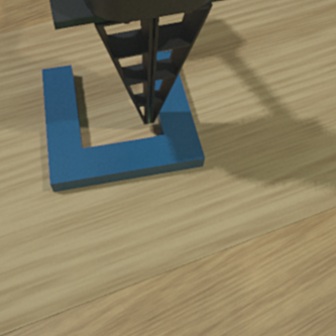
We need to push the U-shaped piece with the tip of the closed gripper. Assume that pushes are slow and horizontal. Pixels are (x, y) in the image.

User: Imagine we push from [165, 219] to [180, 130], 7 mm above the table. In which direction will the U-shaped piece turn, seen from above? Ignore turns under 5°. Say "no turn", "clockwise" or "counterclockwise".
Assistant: counterclockwise
